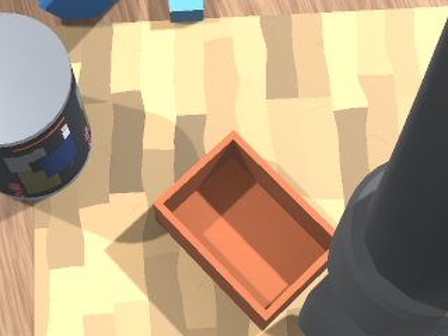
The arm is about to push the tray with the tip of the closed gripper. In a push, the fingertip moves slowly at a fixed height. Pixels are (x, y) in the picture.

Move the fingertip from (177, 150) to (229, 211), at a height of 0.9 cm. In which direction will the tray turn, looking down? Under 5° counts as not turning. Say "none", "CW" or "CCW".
none
